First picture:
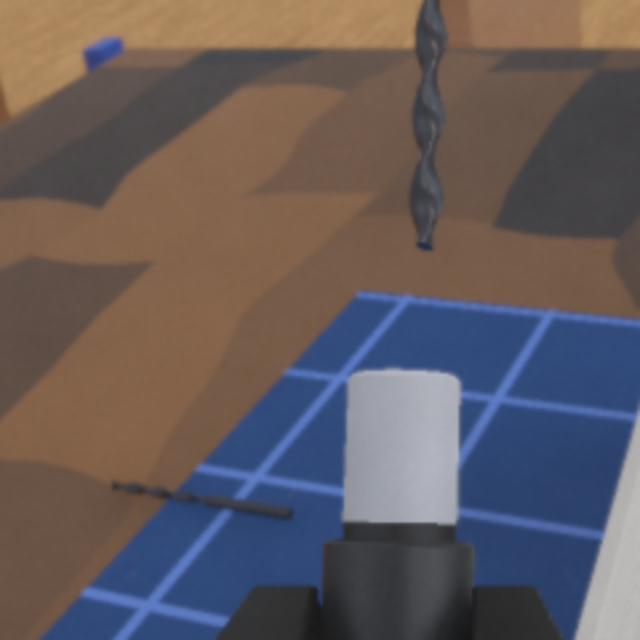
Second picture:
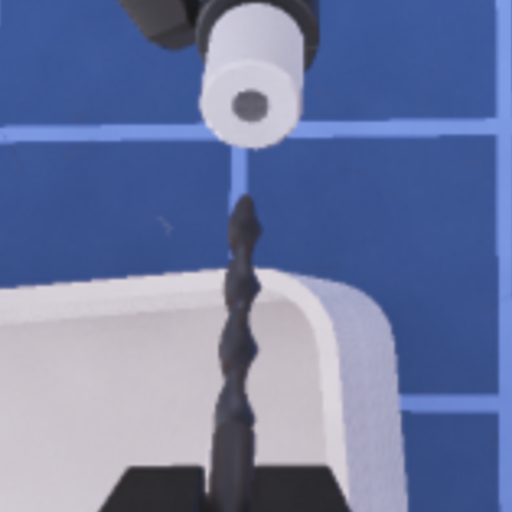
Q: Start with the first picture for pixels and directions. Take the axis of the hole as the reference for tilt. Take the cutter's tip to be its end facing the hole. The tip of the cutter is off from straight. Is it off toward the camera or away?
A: toward

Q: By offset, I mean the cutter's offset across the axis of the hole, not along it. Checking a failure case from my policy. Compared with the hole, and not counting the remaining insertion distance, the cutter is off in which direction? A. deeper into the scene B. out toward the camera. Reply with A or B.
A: A

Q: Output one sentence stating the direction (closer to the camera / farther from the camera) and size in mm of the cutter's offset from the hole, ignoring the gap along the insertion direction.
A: The cutter is 2.9 mm farther from the camera.

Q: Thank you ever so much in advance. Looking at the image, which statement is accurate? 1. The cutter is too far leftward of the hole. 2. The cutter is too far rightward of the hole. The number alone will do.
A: 2
